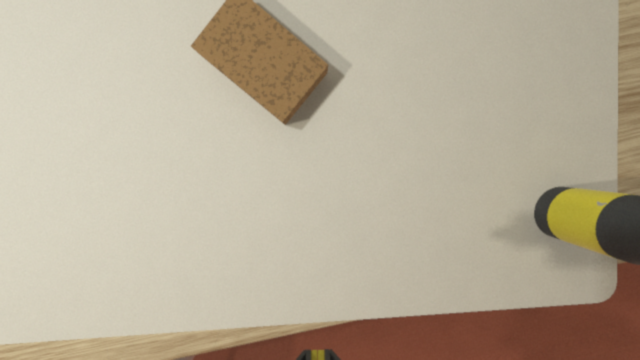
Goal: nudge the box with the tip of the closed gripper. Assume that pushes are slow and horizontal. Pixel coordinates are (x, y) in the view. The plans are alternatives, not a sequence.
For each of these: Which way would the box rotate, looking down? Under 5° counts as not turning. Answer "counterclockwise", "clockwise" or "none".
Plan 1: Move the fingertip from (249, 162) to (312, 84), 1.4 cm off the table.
counterclockwise
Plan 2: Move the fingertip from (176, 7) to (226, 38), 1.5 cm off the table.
none
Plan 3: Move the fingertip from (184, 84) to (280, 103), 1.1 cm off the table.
counterclockwise
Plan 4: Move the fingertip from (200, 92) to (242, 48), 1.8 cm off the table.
clockwise
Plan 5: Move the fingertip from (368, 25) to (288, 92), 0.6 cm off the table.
clockwise
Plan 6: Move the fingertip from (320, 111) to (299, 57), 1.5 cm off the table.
counterclockwise
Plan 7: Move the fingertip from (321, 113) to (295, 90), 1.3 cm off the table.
none
